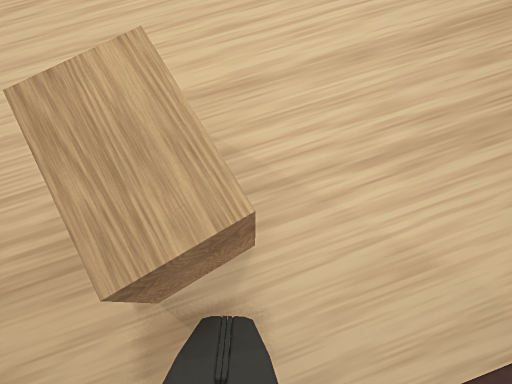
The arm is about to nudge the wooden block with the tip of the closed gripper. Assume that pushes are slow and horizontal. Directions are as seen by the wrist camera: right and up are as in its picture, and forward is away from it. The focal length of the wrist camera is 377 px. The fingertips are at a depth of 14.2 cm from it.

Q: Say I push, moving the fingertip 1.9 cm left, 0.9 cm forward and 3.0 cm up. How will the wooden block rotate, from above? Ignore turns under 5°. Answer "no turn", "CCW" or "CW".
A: no turn
